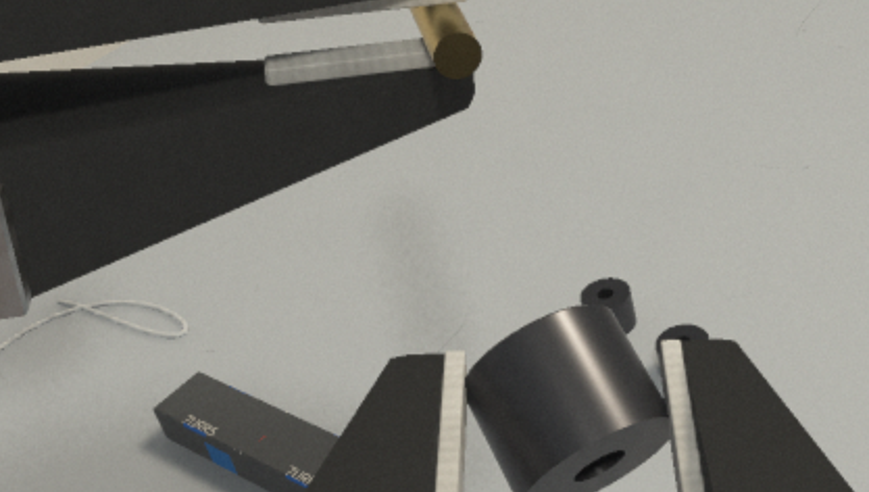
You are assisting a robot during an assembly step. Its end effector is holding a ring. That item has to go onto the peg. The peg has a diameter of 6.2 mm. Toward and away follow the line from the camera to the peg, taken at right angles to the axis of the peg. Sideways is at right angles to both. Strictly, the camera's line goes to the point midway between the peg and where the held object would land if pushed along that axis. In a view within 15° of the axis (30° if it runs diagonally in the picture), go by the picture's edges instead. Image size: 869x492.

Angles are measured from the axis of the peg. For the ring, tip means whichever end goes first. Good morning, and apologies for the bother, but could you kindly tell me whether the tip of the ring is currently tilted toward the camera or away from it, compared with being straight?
Toward
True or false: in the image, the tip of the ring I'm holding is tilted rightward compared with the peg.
False
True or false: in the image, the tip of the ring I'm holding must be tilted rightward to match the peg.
True
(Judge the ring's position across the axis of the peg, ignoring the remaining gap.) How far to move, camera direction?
31 mm toward the camera.
